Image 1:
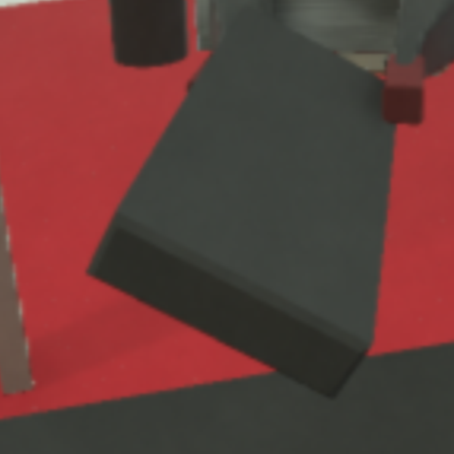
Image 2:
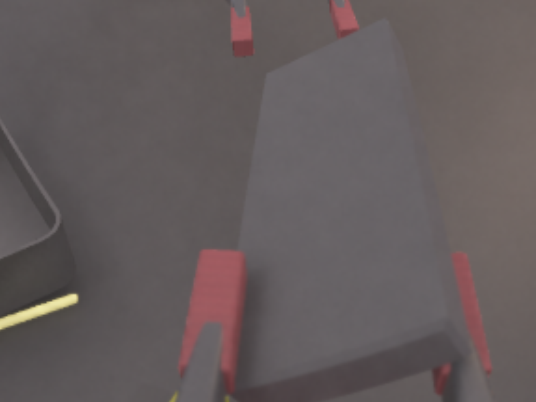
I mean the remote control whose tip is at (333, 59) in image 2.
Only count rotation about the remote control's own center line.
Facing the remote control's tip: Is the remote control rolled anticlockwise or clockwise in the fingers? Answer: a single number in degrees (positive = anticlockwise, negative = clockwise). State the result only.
-29

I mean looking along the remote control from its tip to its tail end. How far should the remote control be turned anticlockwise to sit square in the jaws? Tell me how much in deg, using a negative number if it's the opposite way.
29
